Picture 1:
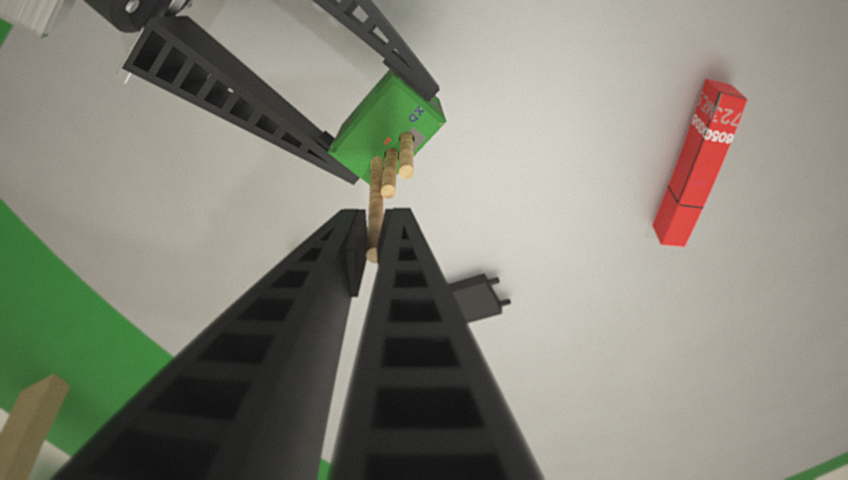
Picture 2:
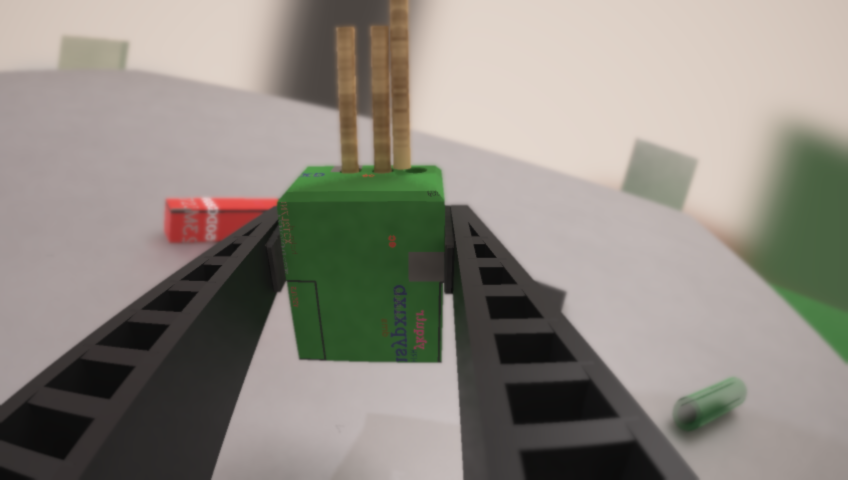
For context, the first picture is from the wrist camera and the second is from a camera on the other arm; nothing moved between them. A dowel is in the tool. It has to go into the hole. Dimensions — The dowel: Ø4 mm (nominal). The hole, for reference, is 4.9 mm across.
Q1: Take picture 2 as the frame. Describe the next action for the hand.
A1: Tilt the dowel's back end 3 degrees toward the camera, pivoting on its tip. Shift the dowel 3 mm right and 2 mm away from the camera. Then push it straight in.
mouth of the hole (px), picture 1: (377,171)
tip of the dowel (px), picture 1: (377,161)
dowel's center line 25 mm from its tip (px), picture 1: (376,191)
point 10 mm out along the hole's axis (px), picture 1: (375,181)
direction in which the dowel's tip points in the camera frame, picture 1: [-0.09, -0.49, 0.87]
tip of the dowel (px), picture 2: (402,167)
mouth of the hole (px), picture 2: (415,170)
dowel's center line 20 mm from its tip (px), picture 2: (400,77)
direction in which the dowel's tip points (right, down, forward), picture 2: [0.01, 0.94, 0.35]
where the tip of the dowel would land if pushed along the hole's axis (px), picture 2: (402,173)
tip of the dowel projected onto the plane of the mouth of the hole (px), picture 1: (377,160)
